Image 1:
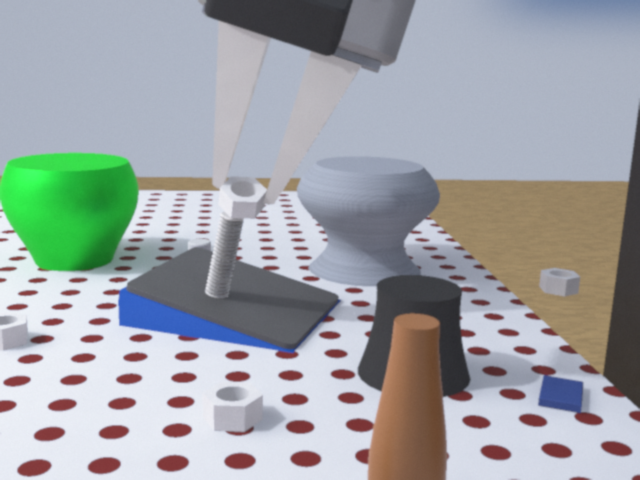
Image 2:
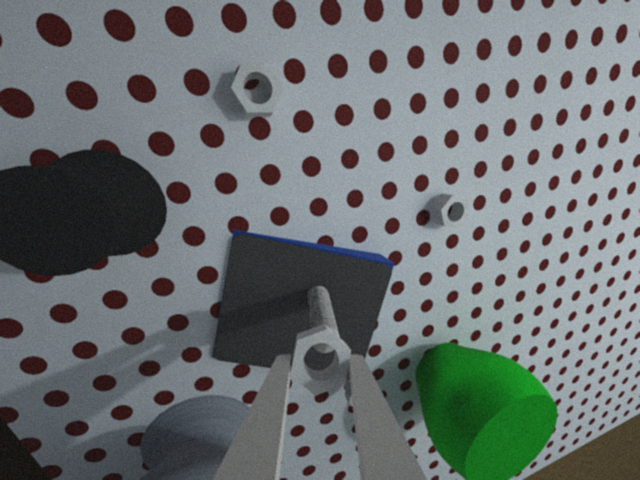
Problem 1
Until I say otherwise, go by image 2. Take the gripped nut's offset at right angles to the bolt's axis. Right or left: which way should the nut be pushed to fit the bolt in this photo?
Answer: It should be pushed to the right.
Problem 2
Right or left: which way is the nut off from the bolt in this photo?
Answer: It's off to the left.
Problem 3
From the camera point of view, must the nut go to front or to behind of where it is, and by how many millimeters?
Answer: To front, 1.8 mm
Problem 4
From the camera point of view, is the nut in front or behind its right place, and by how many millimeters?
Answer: Behind, 1.8 mm
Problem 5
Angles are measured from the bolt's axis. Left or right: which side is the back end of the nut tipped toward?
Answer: Right
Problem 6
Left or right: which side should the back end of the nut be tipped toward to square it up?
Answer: Left
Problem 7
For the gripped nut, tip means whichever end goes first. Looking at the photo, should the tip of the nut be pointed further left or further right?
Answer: It should be pointed further right.
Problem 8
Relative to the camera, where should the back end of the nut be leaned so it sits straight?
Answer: Away from the camera
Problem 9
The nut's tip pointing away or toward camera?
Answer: away
